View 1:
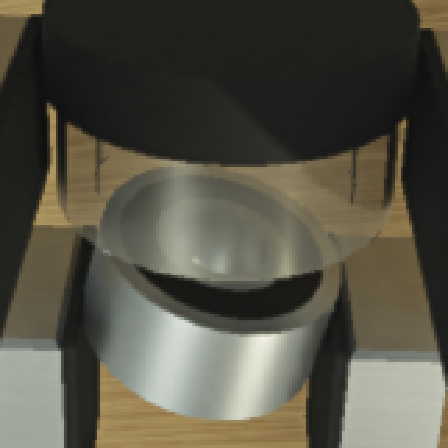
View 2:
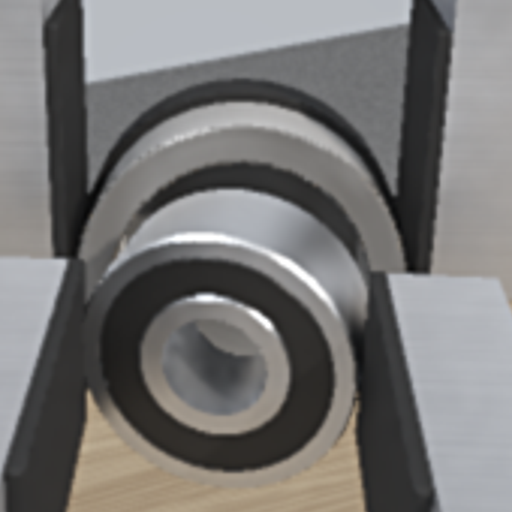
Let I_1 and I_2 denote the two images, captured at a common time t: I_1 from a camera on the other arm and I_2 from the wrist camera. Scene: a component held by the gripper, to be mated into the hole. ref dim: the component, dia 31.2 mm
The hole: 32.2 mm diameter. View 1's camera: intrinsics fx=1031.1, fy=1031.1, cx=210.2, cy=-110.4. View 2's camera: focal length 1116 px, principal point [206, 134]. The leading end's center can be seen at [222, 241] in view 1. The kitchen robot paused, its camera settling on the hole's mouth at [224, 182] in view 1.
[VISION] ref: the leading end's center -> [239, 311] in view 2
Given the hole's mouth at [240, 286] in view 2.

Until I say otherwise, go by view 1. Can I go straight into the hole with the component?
Not yet. Swing the component's tail end 12 degrees right and 6 degrees closer to the camera, pivoting on its leading end. Then slide it straight in.

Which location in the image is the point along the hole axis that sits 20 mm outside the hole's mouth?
[220, 322]

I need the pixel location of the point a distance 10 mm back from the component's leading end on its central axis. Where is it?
[204, 302]

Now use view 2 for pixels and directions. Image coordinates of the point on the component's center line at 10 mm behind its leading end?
[220, 352]

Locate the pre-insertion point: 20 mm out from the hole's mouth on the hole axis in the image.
[240, 352]

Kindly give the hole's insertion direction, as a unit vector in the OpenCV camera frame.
[0.03, -0.23, 0.97]

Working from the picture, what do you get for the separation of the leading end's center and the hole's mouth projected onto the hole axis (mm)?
8 mm

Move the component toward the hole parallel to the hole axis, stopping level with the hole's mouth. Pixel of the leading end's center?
[240, 286]

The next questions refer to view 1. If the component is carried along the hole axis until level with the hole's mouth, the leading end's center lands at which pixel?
[224, 182]

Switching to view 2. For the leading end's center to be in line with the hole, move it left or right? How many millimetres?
0 mm
